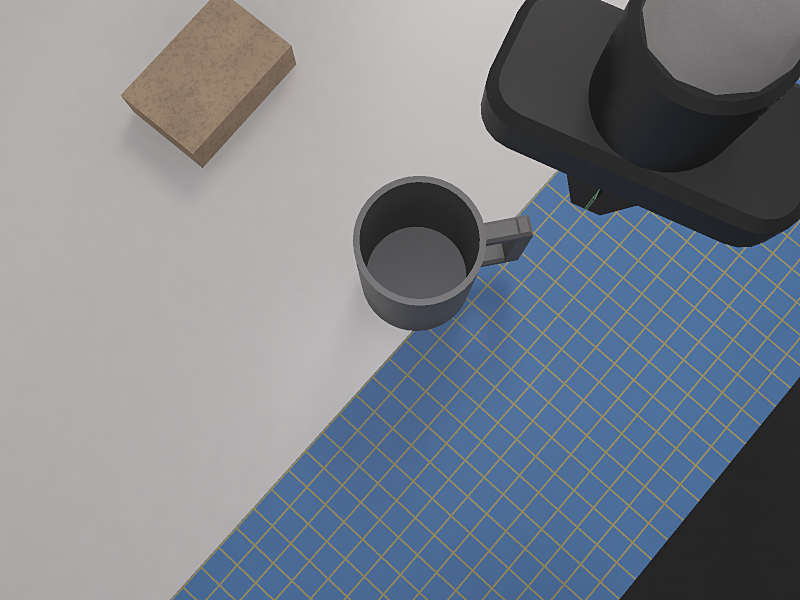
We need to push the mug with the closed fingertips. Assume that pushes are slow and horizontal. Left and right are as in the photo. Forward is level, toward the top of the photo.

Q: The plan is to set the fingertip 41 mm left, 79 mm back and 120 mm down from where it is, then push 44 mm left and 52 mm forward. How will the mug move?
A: It slides, and turns clockwise by about 50° (seen from above).
